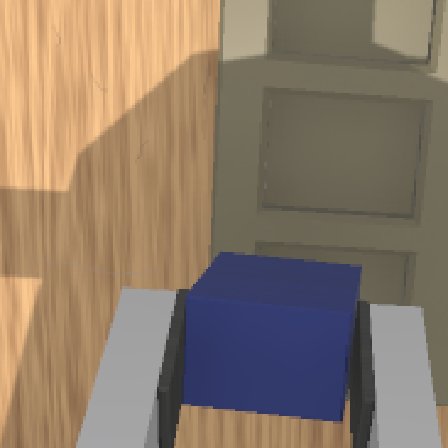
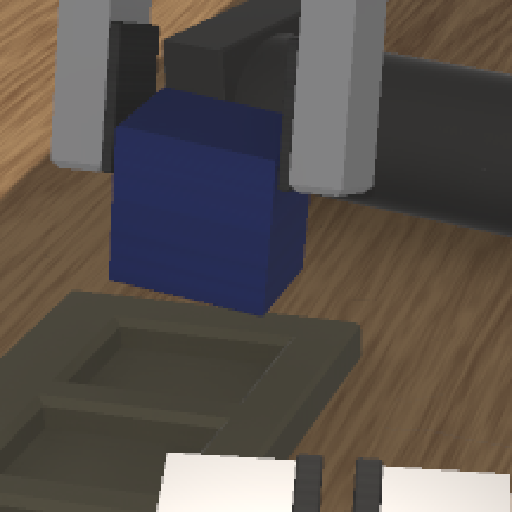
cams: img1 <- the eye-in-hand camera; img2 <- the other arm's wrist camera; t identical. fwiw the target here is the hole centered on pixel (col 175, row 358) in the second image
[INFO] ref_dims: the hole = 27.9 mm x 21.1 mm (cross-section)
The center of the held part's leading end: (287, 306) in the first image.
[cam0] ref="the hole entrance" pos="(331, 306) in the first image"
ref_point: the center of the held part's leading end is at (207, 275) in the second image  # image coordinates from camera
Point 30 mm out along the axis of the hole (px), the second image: (162, 176)
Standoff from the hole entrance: 17.3 mm
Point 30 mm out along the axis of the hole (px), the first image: (338, 369)
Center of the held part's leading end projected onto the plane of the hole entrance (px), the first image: (288, 275)
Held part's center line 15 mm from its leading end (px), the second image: (213, 183)
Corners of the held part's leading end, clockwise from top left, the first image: (221, 250), (362, 265), (353, 360), (216, 345)
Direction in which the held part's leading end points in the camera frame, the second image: [-0.13, 0.87, 0.48]
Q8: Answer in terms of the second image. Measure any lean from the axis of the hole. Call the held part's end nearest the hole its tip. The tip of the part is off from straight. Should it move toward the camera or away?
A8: toward
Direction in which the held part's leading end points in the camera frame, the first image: [0.07, -0.27, 0.96]
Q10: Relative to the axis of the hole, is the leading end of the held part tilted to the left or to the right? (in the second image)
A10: Left
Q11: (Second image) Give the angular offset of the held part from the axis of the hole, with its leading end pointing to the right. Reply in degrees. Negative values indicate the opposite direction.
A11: -7
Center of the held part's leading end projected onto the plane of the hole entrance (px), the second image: (214, 380)
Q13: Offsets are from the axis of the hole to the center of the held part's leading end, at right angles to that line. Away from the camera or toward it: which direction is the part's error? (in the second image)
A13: Toward the camera.
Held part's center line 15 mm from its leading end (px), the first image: (274, 337)
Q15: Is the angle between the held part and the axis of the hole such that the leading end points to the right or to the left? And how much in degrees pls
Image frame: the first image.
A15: 7° right
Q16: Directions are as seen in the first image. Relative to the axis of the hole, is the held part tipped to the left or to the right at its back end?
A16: Left
